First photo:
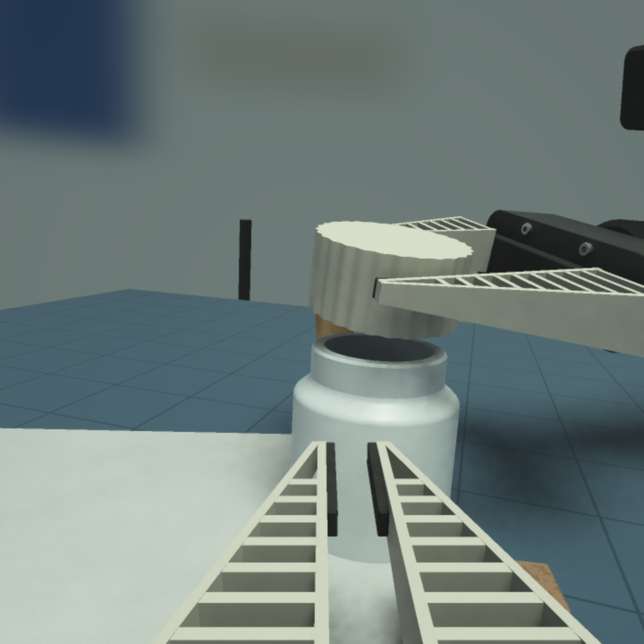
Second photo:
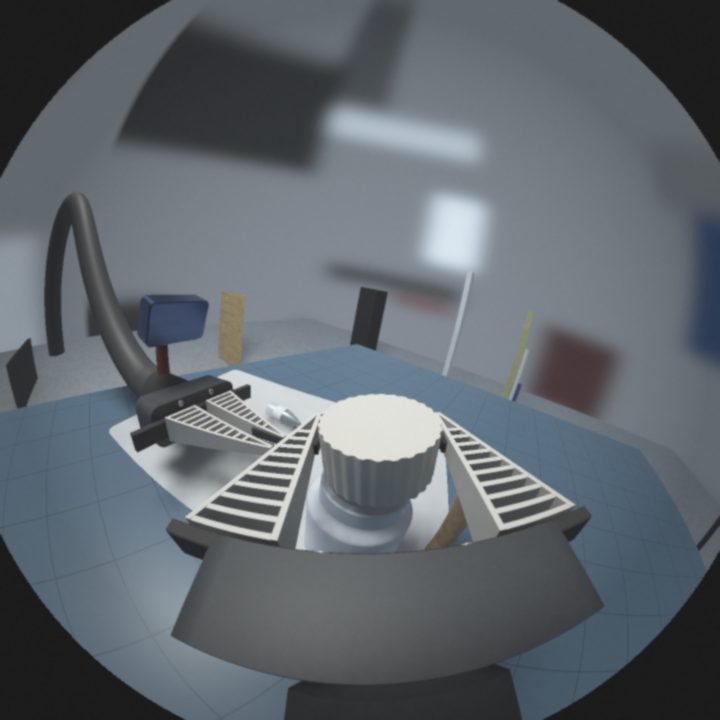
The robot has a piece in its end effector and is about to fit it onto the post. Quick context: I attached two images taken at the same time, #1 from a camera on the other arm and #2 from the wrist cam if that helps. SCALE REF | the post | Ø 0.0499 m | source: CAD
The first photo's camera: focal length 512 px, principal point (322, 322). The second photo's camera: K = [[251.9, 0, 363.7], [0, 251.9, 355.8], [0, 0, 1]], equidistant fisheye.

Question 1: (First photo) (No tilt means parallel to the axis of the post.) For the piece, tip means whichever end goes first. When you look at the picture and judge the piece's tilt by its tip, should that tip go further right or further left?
The tip should go further right.
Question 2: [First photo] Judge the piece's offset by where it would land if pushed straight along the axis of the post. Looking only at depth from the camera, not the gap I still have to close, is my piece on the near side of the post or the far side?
It's on the far side.
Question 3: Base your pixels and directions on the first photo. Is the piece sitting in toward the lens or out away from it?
out
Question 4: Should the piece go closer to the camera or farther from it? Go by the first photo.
Closer
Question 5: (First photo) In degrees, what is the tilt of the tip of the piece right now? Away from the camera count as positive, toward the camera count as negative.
+10°
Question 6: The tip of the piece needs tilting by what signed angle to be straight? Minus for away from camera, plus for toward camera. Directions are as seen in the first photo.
+10°
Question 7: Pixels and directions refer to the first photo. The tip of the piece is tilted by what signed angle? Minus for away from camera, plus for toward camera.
-10°
